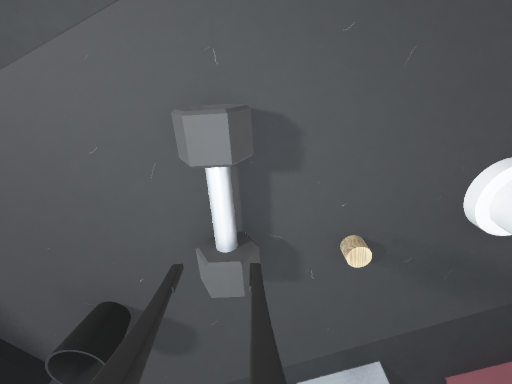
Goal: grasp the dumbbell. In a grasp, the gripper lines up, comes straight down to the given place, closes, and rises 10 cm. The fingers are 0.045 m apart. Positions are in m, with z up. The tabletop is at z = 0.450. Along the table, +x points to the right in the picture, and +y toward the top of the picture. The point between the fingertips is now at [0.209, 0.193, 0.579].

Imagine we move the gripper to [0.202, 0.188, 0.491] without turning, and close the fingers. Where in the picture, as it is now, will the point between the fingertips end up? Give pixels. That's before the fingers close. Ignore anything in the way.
[222, 211]

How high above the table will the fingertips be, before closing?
0.041 m

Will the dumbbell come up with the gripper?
No

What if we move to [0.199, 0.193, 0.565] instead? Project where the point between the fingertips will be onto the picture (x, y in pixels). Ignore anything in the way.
[206, 253]

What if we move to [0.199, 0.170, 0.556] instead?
[210, 269]
